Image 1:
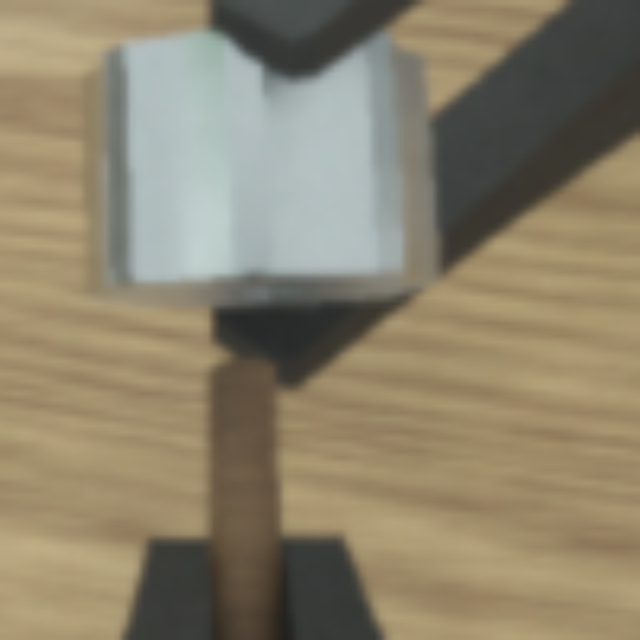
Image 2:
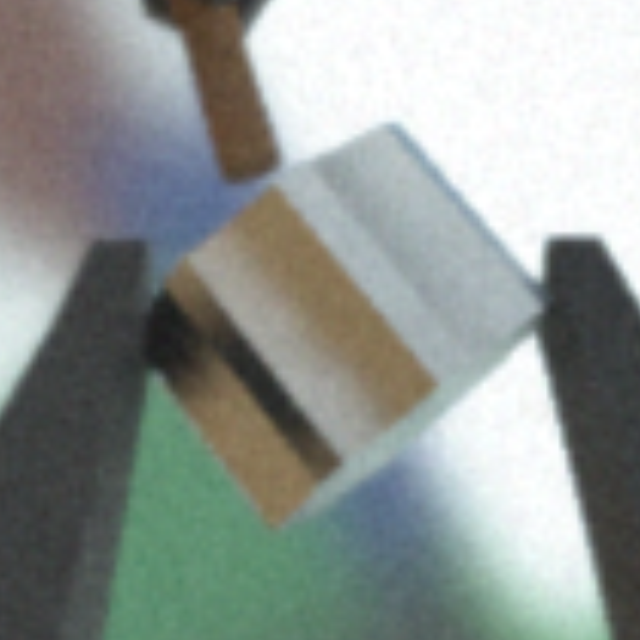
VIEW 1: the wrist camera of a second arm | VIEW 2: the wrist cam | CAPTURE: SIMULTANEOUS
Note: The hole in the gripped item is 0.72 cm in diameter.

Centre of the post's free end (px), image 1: (241, 372)
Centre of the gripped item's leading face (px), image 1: (263, 293)
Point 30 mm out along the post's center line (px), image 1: (233, 116)
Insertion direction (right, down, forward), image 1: [-0.01, 0.88, -0.48]
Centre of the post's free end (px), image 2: (252, 169)
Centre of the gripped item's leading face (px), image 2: (275, 238)
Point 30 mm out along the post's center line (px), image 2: (336, 445)
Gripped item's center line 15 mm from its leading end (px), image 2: (368, 355)
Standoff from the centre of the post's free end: 8.6 mm
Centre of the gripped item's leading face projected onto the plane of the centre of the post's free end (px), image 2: (251, 161)
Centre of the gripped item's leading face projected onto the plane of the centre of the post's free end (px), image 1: (266, 371)
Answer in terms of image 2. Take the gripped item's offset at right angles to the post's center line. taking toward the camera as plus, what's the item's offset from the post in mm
+2.4 mm
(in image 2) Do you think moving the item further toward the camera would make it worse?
Yes
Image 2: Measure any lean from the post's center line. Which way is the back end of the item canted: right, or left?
It's canted right.
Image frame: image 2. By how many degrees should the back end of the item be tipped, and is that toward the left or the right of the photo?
21°, toward the left.
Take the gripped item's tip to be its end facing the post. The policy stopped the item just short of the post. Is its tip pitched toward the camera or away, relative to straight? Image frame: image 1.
Its tip is pitched away from the camera.
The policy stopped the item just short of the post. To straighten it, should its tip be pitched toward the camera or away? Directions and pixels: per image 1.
Its tip should be pitched toward the camera.
